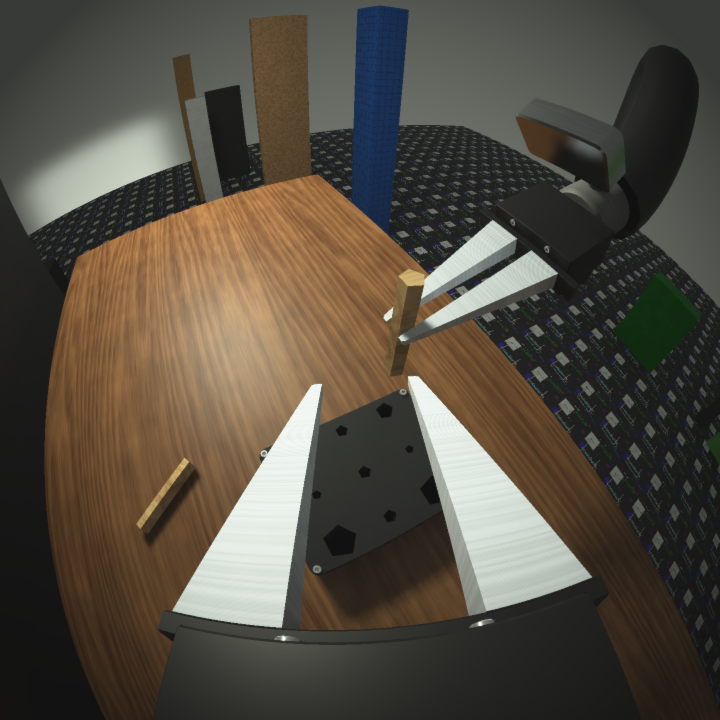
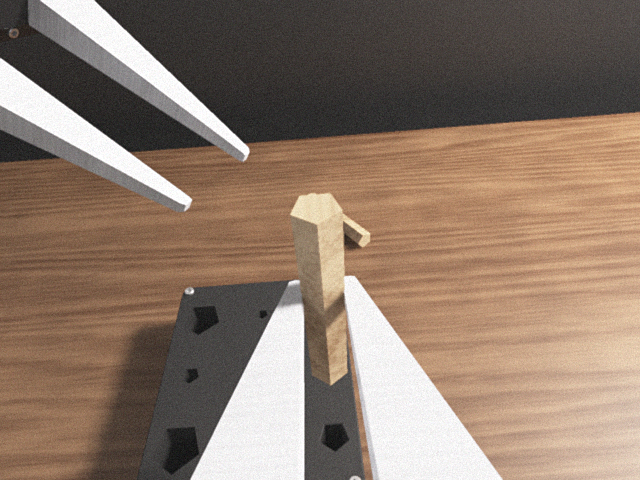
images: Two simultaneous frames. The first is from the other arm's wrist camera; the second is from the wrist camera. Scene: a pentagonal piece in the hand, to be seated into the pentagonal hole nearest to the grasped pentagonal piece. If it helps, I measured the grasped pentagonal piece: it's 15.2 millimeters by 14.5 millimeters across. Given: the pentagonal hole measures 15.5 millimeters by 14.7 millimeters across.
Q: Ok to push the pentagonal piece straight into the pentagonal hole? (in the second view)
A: Yes. It's lined up and straight, so guide it straight in.
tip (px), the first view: (393, 368)
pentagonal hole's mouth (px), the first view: (385, 410)
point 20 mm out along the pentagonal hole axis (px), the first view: (387, 400)
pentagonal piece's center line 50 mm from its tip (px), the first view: (403, 323)
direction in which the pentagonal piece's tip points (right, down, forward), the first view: [-0.04, 0.59, 0.81]
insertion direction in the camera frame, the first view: [-0.03, 0.59, 0.81]
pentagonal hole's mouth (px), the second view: (333, 436)
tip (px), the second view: (329, 368)
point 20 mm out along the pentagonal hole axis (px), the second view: (332, 419)
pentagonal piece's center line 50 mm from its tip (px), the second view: (323, 292)
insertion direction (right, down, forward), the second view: [0.06, 0.73, 0.68]
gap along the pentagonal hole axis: 67.5 mm
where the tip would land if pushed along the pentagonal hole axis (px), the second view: (334, 436)
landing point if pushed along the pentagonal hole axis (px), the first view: (385, 410)
